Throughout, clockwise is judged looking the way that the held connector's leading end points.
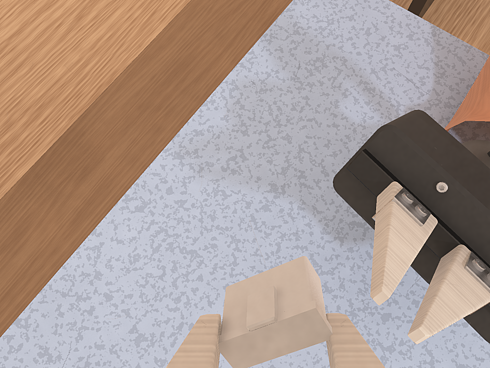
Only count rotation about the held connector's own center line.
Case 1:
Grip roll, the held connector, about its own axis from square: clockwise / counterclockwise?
counterclockwise
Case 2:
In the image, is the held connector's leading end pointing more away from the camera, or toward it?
away
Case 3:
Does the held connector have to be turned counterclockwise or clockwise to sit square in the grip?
clockwise
